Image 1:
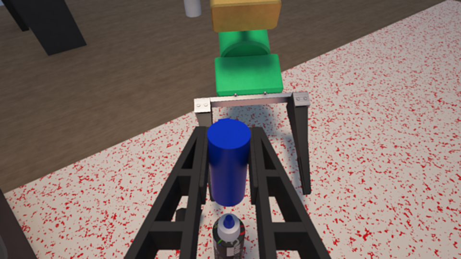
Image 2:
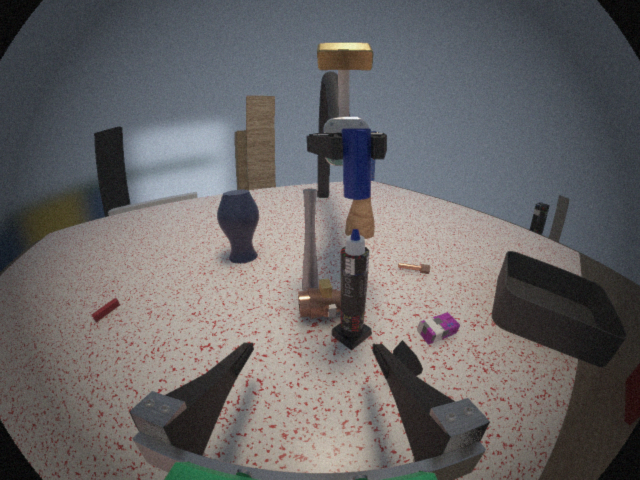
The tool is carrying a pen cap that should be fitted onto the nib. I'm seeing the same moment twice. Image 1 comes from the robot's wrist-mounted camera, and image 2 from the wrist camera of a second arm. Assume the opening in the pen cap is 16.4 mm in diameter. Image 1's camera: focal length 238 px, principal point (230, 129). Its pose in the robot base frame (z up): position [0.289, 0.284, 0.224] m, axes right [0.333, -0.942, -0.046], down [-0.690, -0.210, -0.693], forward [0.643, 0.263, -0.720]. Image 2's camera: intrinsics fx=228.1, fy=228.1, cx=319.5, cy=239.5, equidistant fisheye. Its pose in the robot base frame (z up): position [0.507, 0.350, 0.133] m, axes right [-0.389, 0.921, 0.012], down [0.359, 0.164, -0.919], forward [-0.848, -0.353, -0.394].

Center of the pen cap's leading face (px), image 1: (228, 191)
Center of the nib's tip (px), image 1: (229, 218)
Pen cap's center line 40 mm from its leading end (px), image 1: (228, 143)
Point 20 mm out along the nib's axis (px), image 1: (229, 201)
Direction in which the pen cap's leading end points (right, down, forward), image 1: [-0.01, 0.73, 0.68]
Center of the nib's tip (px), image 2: (355, 230)
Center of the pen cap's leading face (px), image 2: (357, 196)
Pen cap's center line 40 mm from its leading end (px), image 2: (356, 138)
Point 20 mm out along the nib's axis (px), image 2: (355, 204)
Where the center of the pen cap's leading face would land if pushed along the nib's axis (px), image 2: (356, 231)
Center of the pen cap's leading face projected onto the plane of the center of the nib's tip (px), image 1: (228, 214)
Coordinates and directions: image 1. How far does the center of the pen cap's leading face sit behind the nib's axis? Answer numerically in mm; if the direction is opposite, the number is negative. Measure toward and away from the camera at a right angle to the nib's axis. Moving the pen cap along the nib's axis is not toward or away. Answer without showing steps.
+2.1
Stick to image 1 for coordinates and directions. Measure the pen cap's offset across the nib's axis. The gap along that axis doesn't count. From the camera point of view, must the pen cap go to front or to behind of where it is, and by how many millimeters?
To front, 2.1 mm
